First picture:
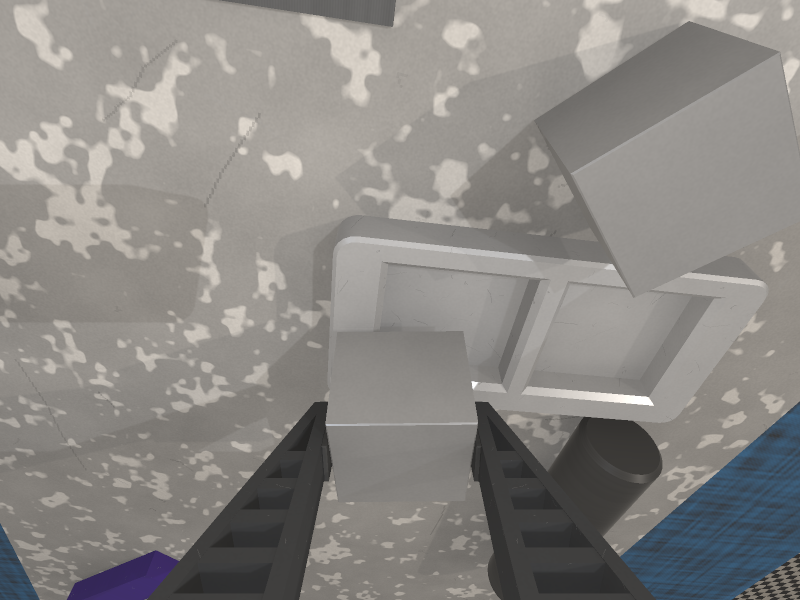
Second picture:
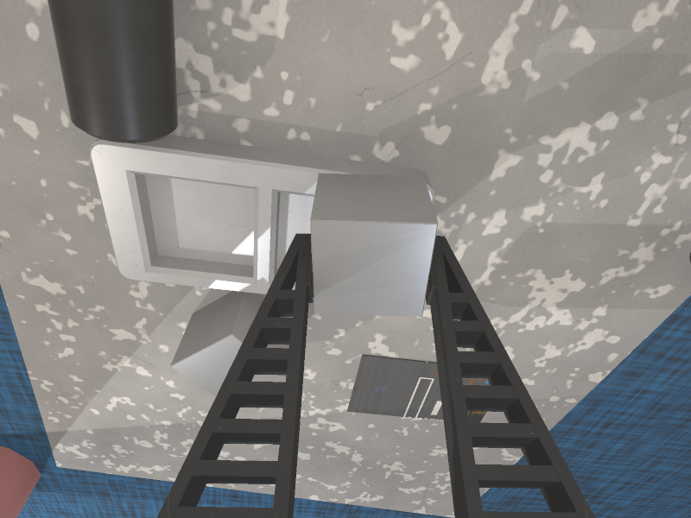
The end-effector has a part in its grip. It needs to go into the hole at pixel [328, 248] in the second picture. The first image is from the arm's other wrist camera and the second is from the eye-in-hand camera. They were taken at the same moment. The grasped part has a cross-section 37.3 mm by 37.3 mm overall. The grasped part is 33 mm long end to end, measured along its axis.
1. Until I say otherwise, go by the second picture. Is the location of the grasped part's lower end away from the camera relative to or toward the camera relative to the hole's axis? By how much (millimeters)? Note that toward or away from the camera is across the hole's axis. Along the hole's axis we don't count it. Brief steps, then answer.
The second picture: leading end at (368, 219), hole at (328, 248)
The first picture: leading end at (400, 373), hole at (451, 334)
Let g be the gap along the axis, d the offset away from the second picture's camera, and s the offset to the right in the second picture
s ≈ 15.7 mm
In the second picture it looks -12.1 mm out along the axis: 0.58 g + 0.81 d - 0.06 s = -12.1
In the first picture it looks 10.5 mm out along the axis: 0.67 g - 0.73 d - 0.11 s = 10.5
Solving: g = 1.8 mm, d = -15.1 mm
Final answer: toward, 15.1 mm
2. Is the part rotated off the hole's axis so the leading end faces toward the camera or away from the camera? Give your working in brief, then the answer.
Leading end at (368, 219)
30 mm back along its center line: (370, 266)
If it were straight, that would be at (371, 268)
The difference has a component of 1.9 px toward the camera
At about 2.43 px/mm, that's 1.9 / 2.43 = 0.8 mm
Its tail end leans asin(0.8 / 30) = 2° that way, so its leading end points away from the camera
Final answer: away
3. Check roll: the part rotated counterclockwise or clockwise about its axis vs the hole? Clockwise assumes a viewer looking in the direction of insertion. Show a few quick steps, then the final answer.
Across its leading end, its midline runs from (319, 218) to (417, 220)
Matched to the hole, that would run from (320, 213) to (416, 226)
So it's rolled about 7° counterclockwise
Final answer: counterclockwise
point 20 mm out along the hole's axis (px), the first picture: (457, 383)
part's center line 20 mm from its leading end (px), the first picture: (401, 425)
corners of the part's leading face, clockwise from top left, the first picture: (337, 331), (463, 330), (454, 409), (346, 410)
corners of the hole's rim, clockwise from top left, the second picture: (277, 194), (391, 209), (371, 293), (273, 282)
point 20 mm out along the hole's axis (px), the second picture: (326, 280)
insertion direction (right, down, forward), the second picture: [0.01, -0.61, 0.79]
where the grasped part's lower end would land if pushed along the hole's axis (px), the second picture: (368, 217)
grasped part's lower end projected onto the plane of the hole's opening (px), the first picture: (400, 369)
